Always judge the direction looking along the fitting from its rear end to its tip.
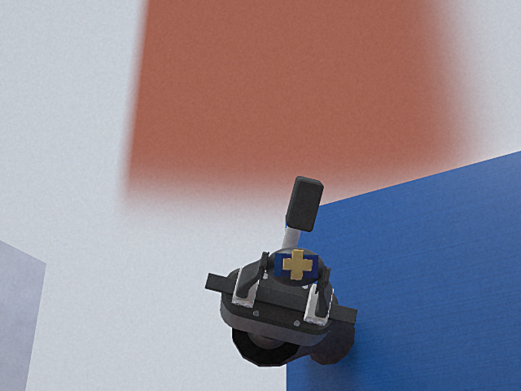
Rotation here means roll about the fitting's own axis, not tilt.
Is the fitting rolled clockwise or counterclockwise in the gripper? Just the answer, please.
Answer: Clockwise
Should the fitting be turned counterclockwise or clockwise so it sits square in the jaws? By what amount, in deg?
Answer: 11 deg counterclockwise
